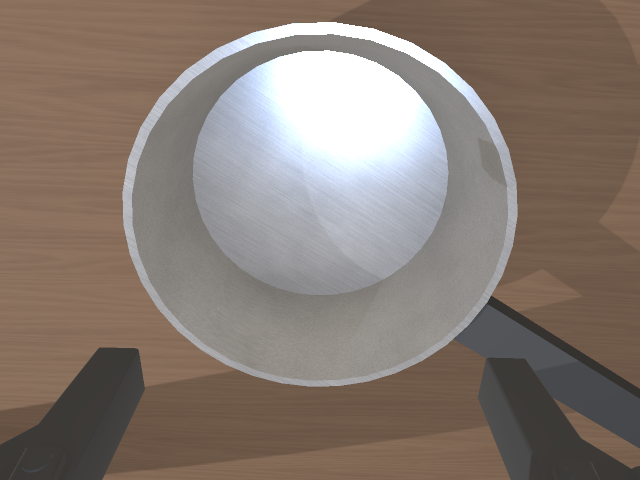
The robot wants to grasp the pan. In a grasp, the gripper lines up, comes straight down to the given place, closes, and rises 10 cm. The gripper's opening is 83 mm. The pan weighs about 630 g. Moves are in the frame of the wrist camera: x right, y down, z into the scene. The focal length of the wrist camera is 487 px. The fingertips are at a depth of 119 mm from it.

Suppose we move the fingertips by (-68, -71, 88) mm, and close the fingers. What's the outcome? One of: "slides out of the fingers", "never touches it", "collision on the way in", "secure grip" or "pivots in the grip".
pivots in the grip

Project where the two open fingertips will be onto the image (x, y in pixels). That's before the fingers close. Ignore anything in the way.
(56, 146) and (252, 152)

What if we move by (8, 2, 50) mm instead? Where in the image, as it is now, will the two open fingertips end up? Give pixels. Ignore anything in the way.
(219, 336) and (457, 343)

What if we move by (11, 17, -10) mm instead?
(174, 455) and (544, 465)
